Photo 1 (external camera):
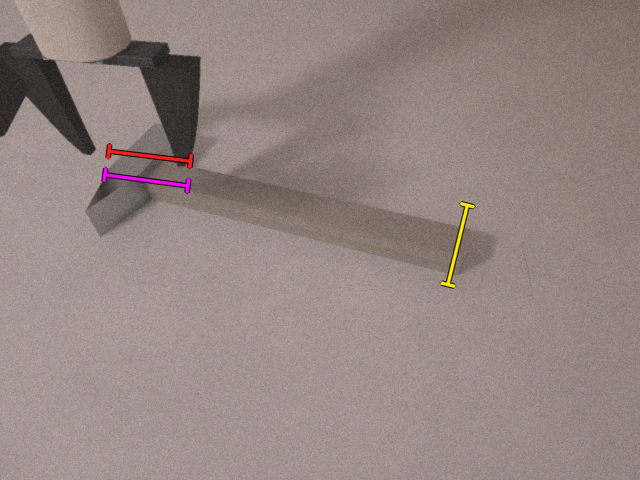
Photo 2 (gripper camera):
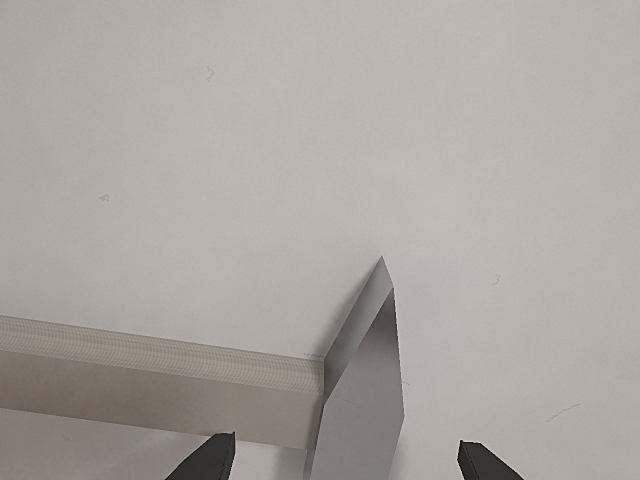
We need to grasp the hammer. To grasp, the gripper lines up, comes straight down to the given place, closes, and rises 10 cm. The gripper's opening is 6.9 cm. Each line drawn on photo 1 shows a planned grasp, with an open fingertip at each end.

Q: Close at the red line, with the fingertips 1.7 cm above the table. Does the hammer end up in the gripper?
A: Yes

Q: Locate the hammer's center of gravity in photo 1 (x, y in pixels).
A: [162, 175]
